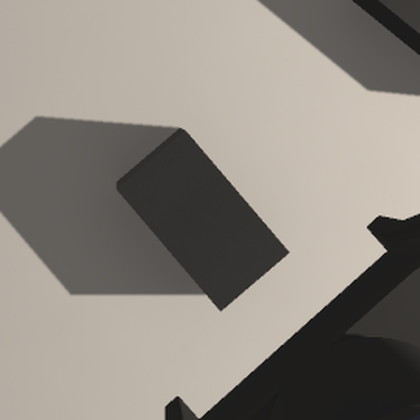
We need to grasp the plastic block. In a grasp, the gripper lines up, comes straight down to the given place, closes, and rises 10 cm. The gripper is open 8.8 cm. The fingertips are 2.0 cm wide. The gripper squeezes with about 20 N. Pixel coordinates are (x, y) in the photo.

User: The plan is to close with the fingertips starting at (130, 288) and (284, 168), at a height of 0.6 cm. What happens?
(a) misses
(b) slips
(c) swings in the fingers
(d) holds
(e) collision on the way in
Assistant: d
